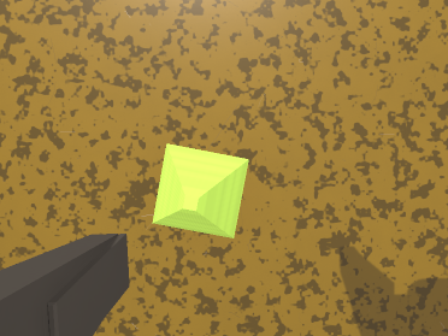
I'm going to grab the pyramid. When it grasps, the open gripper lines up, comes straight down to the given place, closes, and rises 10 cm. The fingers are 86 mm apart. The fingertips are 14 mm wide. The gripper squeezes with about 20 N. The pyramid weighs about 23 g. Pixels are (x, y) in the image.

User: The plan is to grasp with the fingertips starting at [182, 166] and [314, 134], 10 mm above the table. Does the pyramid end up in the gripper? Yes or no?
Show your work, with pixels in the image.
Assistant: Way in: a finger hits the pyramid at [179, 180].
Answer: No
